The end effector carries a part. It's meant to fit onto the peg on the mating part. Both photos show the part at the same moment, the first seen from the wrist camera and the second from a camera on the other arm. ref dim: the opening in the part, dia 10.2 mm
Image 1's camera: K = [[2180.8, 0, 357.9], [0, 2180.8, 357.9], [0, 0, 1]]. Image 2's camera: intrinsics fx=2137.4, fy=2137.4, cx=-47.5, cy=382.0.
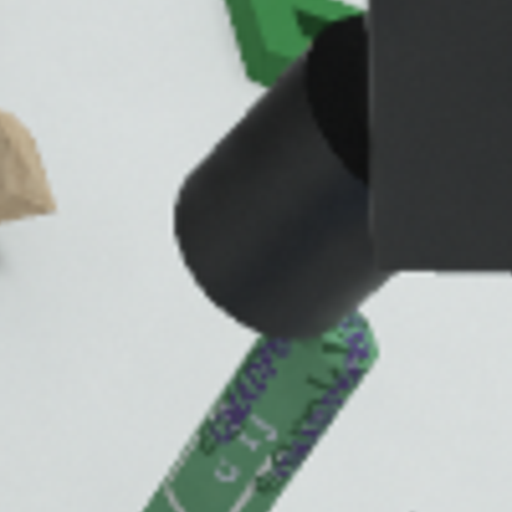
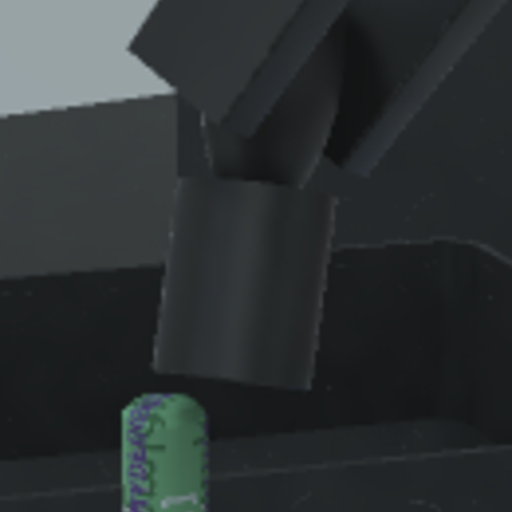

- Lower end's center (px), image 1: [266, 246]
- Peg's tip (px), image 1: [336, 319]
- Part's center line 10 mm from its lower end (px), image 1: [329, 185]
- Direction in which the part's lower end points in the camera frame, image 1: [-0.52, 0.44, 0.73]
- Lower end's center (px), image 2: [230, 381]
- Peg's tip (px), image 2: [163, 403]
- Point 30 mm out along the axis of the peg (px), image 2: [158, 138]
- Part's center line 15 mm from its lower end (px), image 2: [249, 243]
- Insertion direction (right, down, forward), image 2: [0.05, 0.95, 0.30]
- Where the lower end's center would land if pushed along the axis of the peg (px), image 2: [230, 416]
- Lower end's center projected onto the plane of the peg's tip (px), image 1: [243, 282]
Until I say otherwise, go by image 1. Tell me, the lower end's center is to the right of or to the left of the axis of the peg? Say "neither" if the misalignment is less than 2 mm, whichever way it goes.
Left
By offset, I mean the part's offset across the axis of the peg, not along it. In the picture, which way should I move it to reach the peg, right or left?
right
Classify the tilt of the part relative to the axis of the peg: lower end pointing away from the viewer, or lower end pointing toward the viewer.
Away
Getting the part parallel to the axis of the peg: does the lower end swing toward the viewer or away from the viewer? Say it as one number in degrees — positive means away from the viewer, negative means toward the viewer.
-17
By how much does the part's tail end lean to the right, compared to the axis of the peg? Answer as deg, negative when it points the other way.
9
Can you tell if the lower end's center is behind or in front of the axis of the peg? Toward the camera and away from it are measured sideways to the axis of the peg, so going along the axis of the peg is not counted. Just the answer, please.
In front
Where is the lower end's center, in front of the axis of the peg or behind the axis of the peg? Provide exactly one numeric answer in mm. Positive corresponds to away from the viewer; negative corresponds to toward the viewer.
-3.3
